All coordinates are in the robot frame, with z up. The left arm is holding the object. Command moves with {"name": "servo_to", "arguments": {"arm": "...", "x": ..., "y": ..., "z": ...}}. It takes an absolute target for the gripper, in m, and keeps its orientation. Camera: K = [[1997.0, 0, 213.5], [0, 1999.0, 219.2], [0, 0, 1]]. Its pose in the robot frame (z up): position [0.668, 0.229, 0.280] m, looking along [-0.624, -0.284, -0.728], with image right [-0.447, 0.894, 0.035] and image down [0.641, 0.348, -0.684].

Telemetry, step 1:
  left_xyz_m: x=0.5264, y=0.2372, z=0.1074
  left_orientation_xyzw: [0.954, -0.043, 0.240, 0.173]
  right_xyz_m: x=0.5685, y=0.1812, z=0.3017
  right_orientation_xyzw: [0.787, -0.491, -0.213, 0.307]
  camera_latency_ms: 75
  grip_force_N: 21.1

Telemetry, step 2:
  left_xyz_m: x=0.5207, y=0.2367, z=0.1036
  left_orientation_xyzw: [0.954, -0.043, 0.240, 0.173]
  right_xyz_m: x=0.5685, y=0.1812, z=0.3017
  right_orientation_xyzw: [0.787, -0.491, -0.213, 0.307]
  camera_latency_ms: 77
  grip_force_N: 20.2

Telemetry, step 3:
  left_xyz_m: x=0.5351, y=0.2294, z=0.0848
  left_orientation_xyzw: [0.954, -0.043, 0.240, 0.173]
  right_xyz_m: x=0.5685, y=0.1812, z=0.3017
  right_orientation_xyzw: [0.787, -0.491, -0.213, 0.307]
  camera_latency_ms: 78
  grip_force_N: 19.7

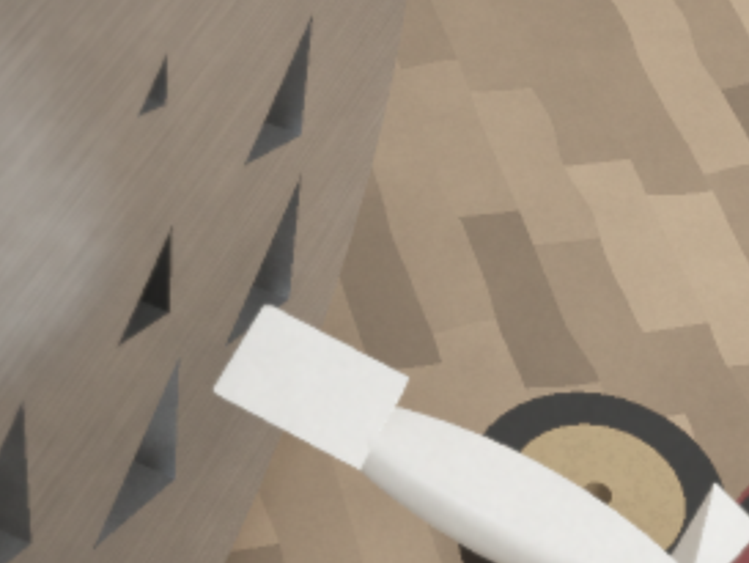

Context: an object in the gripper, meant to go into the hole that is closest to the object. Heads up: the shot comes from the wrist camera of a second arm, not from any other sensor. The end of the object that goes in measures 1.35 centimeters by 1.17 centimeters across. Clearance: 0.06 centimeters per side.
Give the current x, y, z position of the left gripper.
x=0.5351, y=0.2294, z=0.0848
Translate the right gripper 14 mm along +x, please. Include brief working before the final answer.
Now at x=0.5685, y=0.1812, z=0.3017
Move by x=0.0140, y=0.0000, z=0.0000
x: 0.5685 + 0.0140 = 0.5825
y: 0.1812 + 0.0000 = 0.1812
z: 0.3017 + 0.0000 = 0.3017
=> {"name": "servo_to", "arguments": {"arm": "right", "x": 0.5825, "y": 0.1812, "z": 0.3017}}
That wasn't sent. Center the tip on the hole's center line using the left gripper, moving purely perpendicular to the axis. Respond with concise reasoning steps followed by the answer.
Now at x=0.5351, y=0.2294, z=0.0848
Move by x=-0.0016, y=0.0000, z=0.0040
x: 0.5351 - 0.0016 = 0.5335
y: 0.2294 + 0.0000 = 0.2294
z: 0.0848 + 0.0040 = 0.0888
=> {"name": "servo_to", "arguments": {"arm": "left", "x": 0.5335, "y": 0.2294, "z": 0.0888}}
